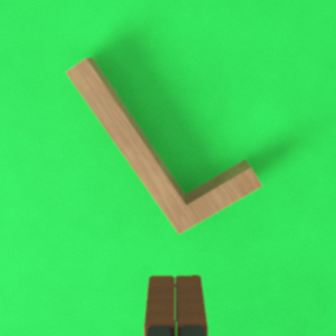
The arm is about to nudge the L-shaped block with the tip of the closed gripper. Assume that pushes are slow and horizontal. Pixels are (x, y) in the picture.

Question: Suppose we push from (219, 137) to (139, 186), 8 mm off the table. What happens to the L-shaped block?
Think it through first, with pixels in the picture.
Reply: In the picture, it goes mostly left.
The center of mass is at (161, 160).
The push's line passes below the center of mass.
Pushing left, below the center of mass, turns it clockwise.
Answer: It slides, and turns clockwise by about 20° (seen from above).
